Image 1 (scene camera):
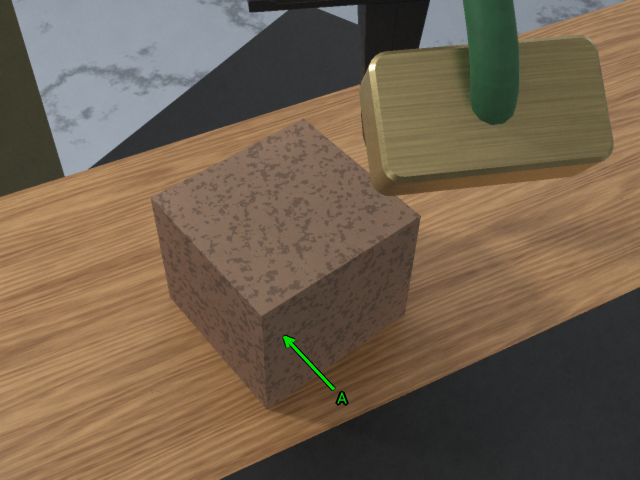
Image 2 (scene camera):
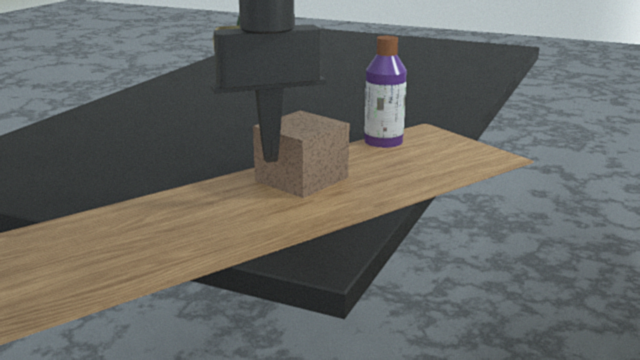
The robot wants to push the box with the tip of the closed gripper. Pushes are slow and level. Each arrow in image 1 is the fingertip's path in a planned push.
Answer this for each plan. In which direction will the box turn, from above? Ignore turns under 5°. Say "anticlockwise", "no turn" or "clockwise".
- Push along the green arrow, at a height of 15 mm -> clockwise
